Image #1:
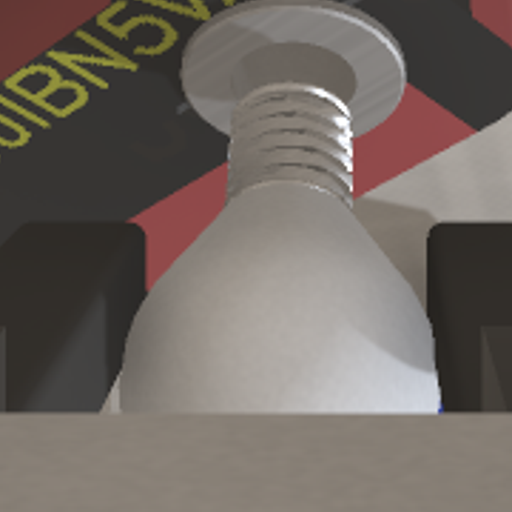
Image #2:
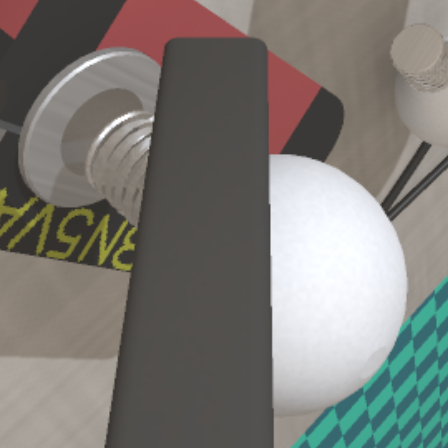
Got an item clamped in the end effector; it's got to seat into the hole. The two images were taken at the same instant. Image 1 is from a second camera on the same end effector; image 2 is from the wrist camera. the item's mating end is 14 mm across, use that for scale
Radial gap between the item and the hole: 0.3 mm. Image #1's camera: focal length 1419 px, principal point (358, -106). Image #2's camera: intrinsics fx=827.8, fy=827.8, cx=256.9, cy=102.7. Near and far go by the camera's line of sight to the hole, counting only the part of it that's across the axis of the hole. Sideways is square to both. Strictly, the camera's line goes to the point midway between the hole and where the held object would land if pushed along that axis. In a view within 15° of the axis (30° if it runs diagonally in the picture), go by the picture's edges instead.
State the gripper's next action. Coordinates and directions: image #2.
It's lined up and straight, so guide it straight in.
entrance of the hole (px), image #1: (293, 83)
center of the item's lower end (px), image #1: (292, 118)
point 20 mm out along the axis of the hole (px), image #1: (288, 233)
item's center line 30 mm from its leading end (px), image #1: (281, 363)
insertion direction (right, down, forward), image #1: [-0.01, -0.69, 0.73]
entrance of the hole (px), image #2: (103, 132)
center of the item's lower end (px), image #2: (123, 150)
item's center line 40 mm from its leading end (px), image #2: (326, 322)
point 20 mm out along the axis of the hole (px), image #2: (191, 204)
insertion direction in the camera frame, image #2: [-0.69, -0.45, 0.57]
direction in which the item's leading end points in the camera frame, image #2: [-0.68, -0.47, 0.57]
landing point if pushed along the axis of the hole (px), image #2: (103, 133)
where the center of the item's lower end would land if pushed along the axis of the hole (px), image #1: (293, 82)
